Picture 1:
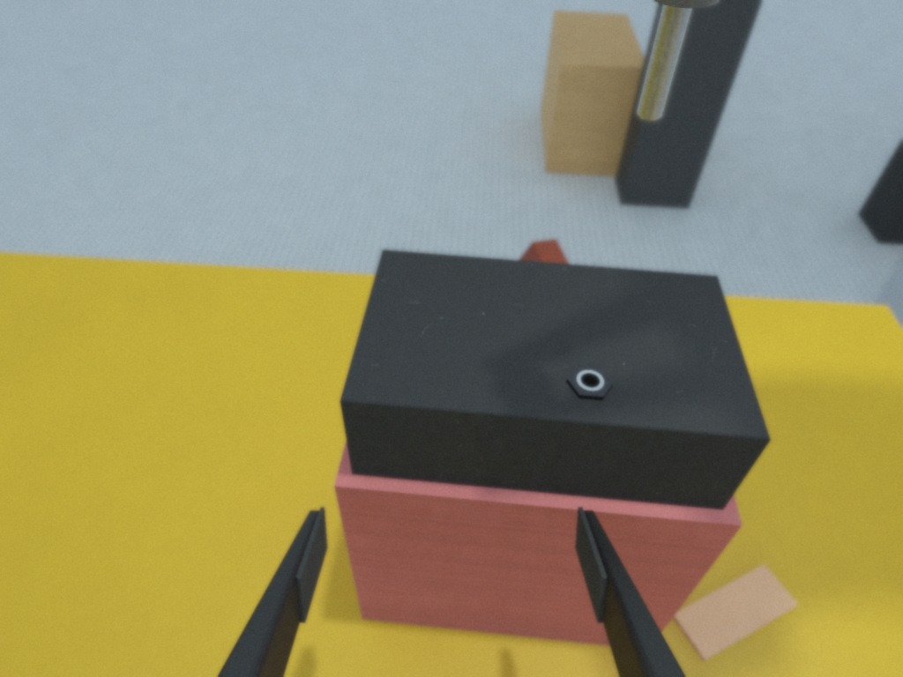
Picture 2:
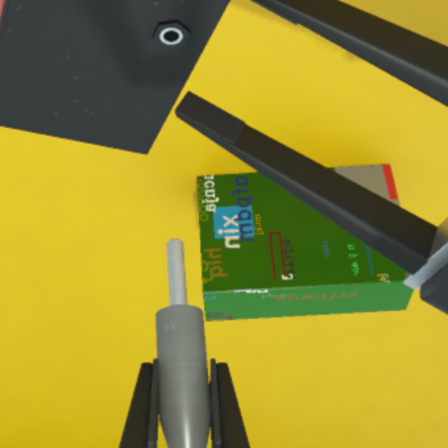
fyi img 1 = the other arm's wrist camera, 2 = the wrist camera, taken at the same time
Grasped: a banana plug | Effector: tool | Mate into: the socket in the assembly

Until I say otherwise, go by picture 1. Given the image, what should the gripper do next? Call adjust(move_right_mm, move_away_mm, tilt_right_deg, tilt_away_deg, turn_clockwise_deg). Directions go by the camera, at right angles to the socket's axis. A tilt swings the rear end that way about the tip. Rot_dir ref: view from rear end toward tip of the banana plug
adjust(2.5, 1.2, 0, 2, 0)
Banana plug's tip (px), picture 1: [648, 116]
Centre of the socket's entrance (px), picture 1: [590, 380]
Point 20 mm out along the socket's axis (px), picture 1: [608, 318]
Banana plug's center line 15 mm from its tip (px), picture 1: [674, 16]
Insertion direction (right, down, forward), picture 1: [-0.03, 0.70, 0.72]
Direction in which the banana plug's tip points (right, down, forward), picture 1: [-0.01, 0.67, 0.74]
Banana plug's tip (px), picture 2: [174, 241]
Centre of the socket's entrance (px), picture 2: [171, 36]
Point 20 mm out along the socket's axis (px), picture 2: [172, 89]
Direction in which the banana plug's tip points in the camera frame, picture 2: [-0.06, -0.82, 0.57]
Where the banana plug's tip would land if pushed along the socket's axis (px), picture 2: [169, 43]
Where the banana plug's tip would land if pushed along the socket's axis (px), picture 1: [578, 381]
